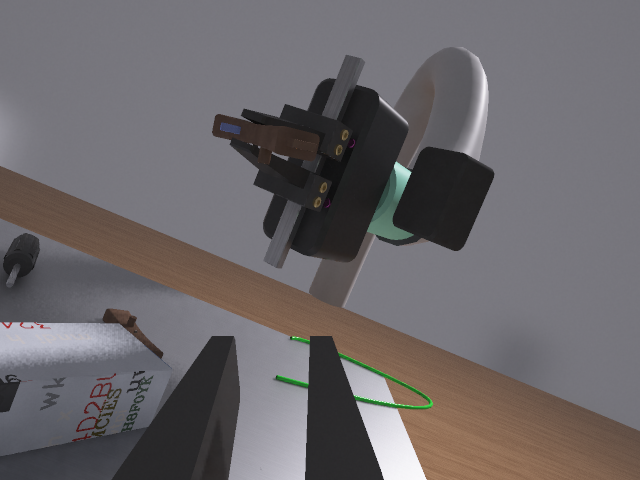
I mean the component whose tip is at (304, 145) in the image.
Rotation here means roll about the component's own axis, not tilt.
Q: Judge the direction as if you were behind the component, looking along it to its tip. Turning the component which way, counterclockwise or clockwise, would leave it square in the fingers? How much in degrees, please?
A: counterclockwise, 10°
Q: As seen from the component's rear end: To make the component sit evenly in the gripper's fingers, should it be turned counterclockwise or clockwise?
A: counterclockwise
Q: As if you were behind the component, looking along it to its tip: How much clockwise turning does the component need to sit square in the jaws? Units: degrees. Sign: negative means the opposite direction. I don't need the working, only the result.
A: -10
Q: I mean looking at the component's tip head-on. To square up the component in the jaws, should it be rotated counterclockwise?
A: no
